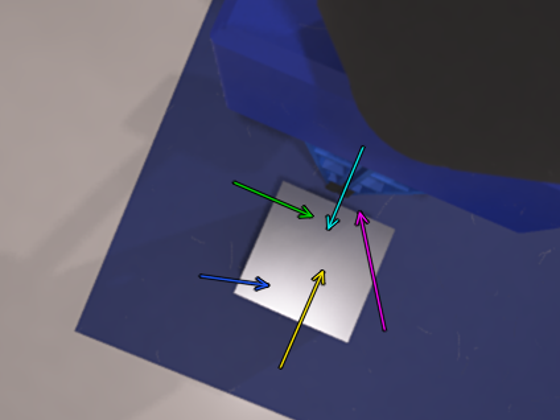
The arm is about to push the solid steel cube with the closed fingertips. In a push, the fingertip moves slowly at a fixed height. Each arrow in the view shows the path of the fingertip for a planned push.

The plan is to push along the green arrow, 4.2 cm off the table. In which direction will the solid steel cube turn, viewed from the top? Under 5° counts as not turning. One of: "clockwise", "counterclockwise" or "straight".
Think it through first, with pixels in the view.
The push goes from (234, 182) to (311, 215).
In the view, it goes mostly right.
The center of mass is at (309, 261).
The push's line passes above the center of mass.
Pushing right, above the center of mass, turns it clockwise.
Answer: clockwise
